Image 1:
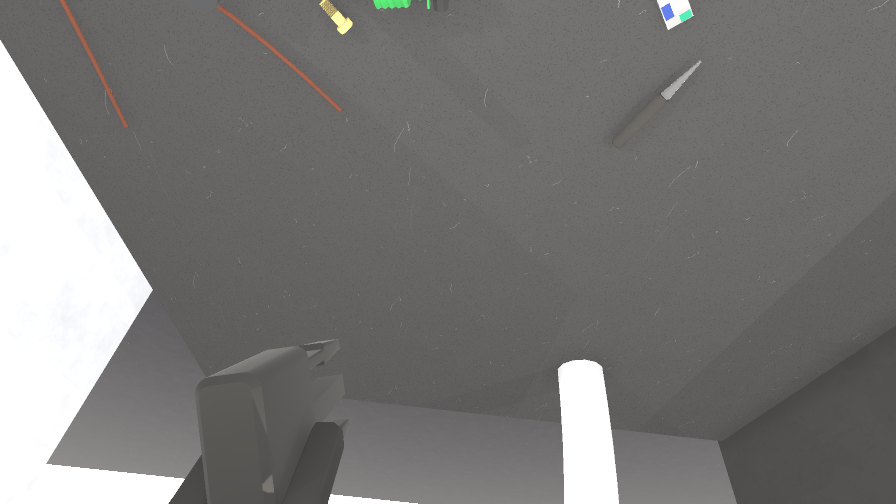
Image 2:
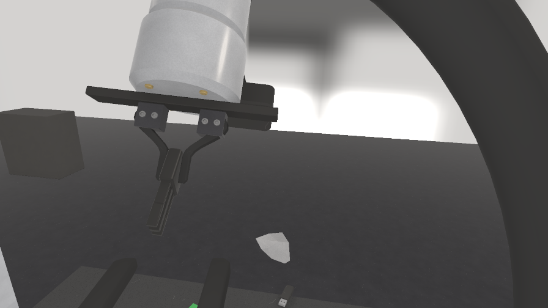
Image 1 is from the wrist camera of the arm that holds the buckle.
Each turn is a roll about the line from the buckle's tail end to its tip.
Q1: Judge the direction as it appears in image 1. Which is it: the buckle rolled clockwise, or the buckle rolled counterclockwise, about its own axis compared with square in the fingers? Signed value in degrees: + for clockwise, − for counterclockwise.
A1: -8
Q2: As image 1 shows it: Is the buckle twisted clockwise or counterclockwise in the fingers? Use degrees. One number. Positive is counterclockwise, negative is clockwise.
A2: 8
